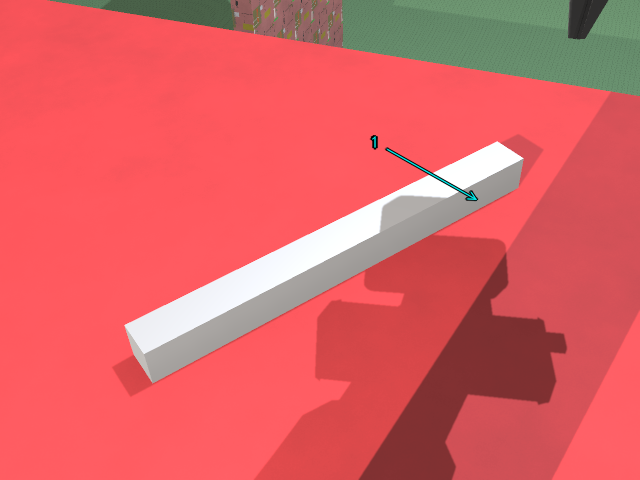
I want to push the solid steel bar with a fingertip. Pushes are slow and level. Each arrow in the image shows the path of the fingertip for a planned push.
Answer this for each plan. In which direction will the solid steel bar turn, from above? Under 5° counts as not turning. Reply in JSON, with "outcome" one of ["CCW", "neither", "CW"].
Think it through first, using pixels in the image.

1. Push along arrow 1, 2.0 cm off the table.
Center of mass: (345, 248)
Path: (387, 149) to (475, 199)
Looking along the push, its line passes 8.3 cm left of the center of mass.
Pushing on the left turns it clockwise.
Answer: {"outcome": "CW"}
